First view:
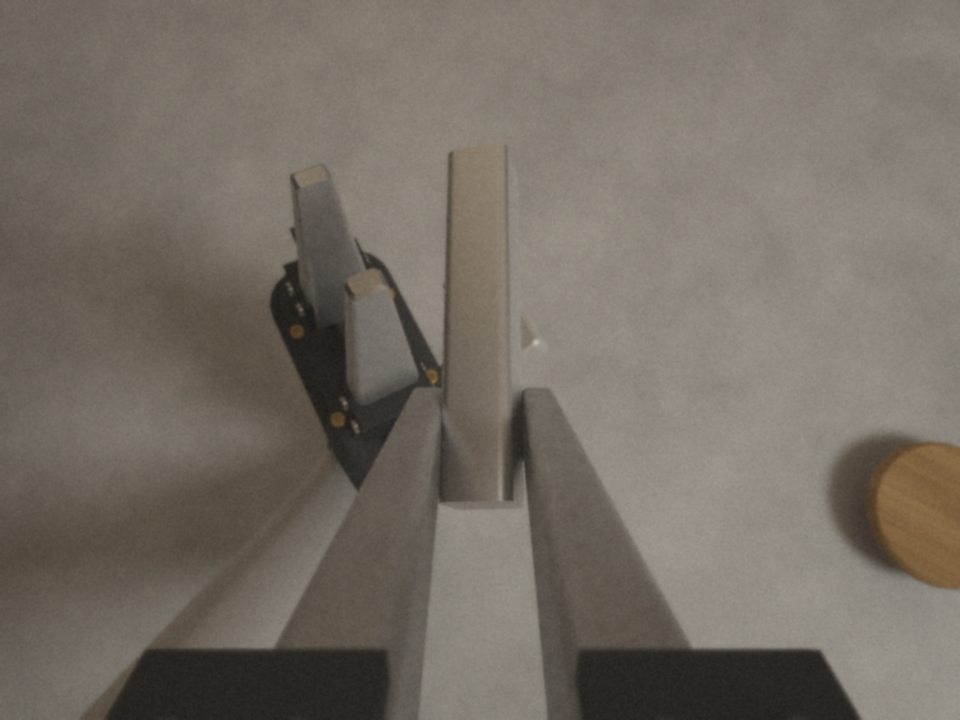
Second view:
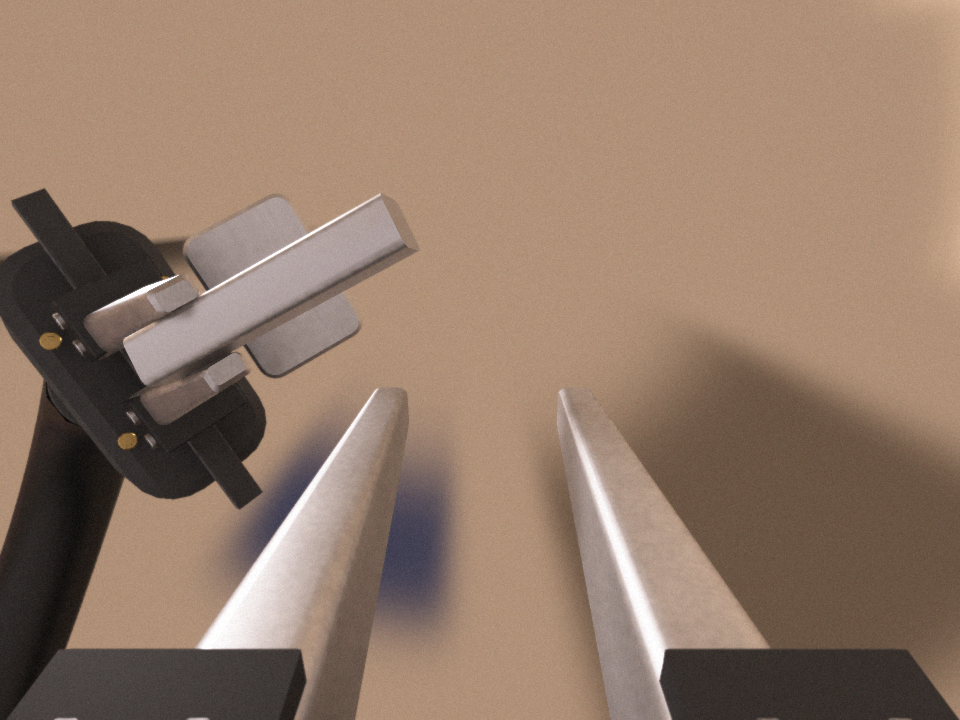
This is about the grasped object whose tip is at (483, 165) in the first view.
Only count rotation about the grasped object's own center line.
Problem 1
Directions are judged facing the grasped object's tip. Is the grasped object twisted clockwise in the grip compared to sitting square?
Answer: yes
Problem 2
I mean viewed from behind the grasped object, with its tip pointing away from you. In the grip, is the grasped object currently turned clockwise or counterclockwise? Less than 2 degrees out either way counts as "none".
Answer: counterclockwise
